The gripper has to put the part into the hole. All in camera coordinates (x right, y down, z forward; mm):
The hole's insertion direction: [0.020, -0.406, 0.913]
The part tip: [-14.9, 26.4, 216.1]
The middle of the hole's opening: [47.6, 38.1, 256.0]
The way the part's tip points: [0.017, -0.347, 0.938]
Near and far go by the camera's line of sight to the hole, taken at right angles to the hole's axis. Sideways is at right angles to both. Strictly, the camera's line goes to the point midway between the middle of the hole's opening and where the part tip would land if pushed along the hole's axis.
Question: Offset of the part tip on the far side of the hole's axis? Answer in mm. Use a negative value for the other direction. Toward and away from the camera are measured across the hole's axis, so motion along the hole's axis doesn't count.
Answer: -33
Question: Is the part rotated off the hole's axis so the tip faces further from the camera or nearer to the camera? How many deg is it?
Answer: Further, 3.6°
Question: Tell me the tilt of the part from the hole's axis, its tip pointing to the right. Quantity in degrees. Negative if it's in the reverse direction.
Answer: -0.5
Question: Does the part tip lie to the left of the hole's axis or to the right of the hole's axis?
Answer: Left
